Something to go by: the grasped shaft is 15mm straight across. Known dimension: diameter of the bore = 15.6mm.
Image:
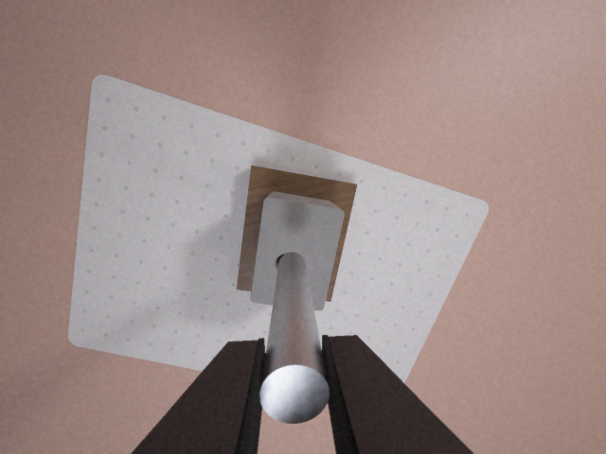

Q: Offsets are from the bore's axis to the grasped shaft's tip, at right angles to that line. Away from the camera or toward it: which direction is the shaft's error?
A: Toward the camera.
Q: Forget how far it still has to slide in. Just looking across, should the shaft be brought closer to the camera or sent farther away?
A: farther away
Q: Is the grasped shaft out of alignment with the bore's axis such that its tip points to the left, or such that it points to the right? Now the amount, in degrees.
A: Right, 0.3°
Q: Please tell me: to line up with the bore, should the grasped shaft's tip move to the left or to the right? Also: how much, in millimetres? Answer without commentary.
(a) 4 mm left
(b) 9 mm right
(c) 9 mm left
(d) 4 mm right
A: a
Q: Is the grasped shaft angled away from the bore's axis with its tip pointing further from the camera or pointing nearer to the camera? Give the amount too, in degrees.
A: Further, 2.7°
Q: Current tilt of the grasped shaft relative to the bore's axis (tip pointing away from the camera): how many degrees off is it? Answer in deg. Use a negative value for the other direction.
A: 2.7
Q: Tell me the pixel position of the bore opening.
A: (286, 265)
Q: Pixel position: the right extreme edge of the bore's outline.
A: (297, 265)
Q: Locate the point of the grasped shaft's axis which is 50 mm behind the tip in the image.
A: (293, 313)
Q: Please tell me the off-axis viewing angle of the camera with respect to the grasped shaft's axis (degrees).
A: 19.8°
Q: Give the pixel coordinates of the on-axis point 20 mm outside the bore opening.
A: (285, 278)
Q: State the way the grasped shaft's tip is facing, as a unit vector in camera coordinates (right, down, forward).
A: [-0.05, -0.19, 0.98]
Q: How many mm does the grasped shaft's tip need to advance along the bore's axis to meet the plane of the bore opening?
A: 28 mm
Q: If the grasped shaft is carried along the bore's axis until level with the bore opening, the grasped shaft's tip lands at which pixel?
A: (291, 248)
